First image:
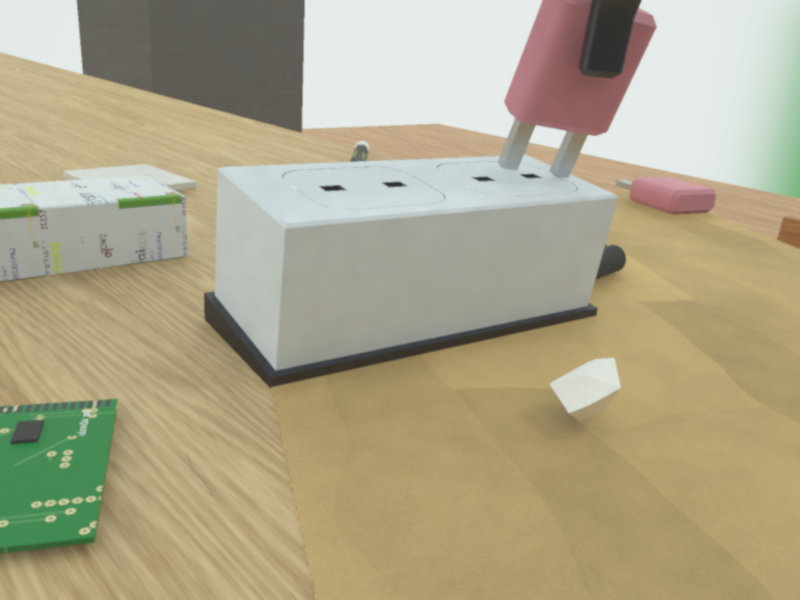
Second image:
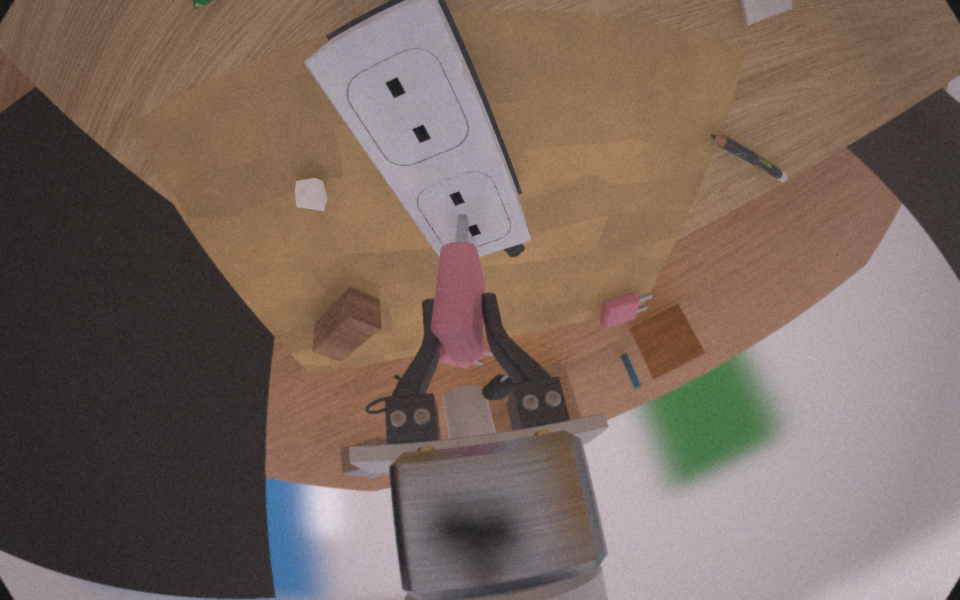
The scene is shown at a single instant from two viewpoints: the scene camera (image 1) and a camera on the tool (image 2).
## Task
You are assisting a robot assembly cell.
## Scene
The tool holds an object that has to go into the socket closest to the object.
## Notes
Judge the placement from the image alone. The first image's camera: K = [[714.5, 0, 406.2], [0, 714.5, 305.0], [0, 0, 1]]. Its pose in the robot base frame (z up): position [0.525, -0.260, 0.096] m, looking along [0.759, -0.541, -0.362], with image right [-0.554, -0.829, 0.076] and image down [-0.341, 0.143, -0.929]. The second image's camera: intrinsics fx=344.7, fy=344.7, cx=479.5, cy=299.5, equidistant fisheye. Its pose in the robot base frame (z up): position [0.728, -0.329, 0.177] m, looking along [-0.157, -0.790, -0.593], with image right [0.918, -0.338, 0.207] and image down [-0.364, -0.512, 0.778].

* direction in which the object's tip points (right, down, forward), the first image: [-0.29, 0.80, 0.53]
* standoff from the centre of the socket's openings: 2.8 mm
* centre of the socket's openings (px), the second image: [466, 215]
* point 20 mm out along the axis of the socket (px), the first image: [519, 120]
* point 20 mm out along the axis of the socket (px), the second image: [469, 245]
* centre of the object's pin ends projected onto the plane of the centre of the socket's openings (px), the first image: [531, 178]
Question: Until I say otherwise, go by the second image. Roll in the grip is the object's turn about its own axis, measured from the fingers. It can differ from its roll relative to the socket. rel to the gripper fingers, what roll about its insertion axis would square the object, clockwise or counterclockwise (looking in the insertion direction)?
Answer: clockwise
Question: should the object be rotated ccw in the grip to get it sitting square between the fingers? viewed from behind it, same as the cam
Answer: no
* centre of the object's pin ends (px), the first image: [533, 171]
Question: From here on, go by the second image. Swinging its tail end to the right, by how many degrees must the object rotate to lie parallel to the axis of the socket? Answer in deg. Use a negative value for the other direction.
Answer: 9
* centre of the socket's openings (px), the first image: [507, 177]
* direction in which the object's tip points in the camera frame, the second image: [0.04, -0.88, 0.47]
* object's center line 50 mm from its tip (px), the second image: [459, 328]
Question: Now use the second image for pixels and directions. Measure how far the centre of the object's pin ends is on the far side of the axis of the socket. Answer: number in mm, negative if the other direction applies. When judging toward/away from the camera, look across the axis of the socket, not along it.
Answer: 9.3
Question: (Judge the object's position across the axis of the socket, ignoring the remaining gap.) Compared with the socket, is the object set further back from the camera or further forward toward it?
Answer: Further back
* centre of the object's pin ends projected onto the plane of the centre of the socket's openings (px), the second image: [467, 229]
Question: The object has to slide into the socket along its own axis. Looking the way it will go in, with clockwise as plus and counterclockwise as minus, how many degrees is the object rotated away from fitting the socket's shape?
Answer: +12°
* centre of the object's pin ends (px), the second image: [467, 233]
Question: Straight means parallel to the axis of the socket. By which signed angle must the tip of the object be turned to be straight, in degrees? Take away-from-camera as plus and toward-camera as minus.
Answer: +7°
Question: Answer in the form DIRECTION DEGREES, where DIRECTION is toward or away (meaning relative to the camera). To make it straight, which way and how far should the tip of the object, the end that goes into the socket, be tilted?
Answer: away 7
